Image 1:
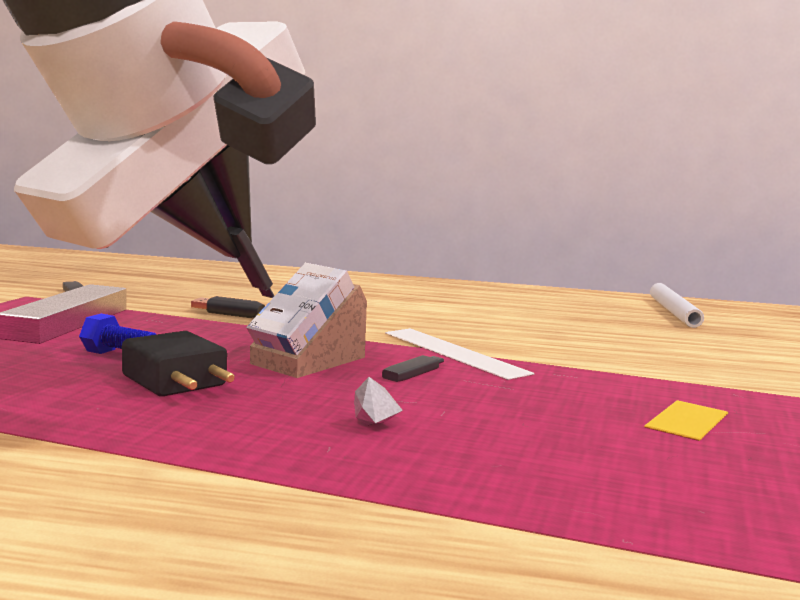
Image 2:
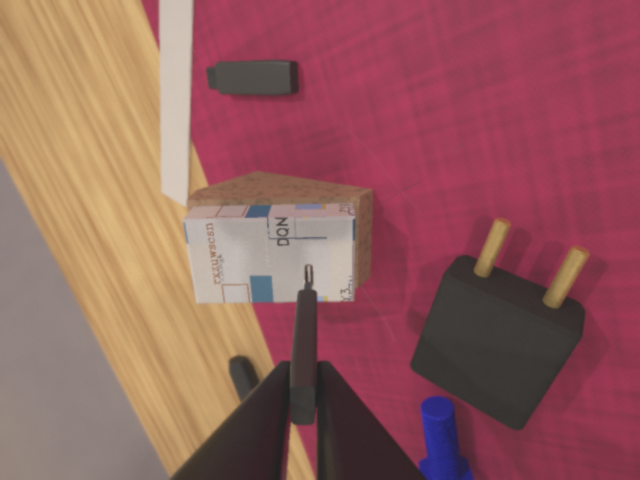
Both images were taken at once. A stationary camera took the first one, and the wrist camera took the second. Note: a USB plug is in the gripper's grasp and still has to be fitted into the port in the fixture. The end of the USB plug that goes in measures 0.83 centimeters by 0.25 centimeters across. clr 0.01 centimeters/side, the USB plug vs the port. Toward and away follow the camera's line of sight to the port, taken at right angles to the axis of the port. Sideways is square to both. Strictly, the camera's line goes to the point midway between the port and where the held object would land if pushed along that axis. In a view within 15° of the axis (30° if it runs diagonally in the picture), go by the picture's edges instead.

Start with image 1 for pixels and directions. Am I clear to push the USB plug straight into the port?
Yes. It's lined up and straight, so guide it straight in.
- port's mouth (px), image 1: (276, 310)
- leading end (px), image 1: (268, 295)
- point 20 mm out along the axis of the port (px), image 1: (261, 281)
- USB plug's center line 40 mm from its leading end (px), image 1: (235, 234)
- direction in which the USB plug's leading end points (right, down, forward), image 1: [0.30, 0.74, 0.61]
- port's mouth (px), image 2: (309, 276)
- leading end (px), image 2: (308, 293)
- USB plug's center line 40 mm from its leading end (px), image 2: (303, 396)
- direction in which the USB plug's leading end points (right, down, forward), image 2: [0.00, -0.40, 0.92]
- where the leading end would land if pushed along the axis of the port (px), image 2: (309, 276)
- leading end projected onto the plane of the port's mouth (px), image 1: (276, 310)

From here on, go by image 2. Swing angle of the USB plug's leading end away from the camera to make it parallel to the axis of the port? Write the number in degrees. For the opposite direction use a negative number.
0

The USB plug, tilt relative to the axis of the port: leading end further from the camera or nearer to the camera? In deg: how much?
0 degrees
